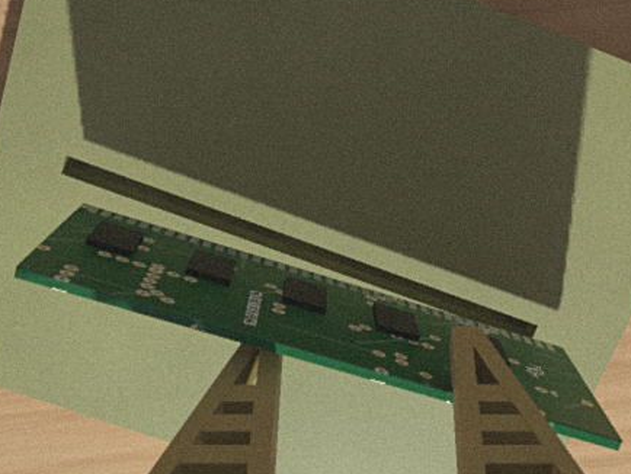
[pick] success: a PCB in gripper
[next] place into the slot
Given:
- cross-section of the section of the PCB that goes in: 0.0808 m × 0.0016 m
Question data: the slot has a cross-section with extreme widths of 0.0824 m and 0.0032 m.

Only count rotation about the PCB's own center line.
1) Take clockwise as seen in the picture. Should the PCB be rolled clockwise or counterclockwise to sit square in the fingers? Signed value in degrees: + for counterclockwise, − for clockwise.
18
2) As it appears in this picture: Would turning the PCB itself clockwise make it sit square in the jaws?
no
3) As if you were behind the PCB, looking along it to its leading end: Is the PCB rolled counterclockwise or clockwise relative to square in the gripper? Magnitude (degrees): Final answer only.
clockwise, 18°
